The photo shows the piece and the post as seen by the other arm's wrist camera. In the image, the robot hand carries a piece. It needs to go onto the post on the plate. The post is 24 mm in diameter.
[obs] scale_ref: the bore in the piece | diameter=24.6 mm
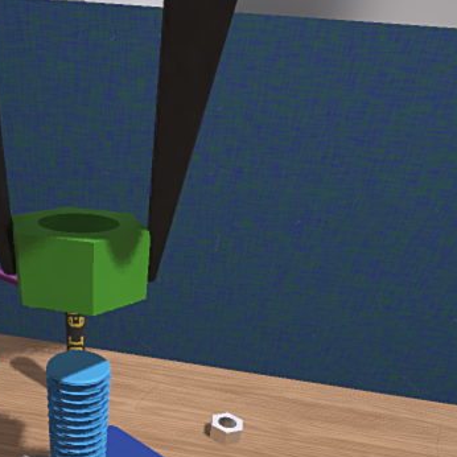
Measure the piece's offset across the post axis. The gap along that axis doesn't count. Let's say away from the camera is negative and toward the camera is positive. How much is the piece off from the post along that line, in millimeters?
-1.5 mm
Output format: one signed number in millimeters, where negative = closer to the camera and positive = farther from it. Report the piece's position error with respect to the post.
1.5
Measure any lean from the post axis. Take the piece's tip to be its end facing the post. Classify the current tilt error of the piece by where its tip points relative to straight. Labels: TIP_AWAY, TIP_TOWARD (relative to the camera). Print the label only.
TIP_TOWARD
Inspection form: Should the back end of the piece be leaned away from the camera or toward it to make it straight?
The back end should be leaned 2° toward the camera.
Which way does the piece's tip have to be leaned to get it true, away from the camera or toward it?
Away
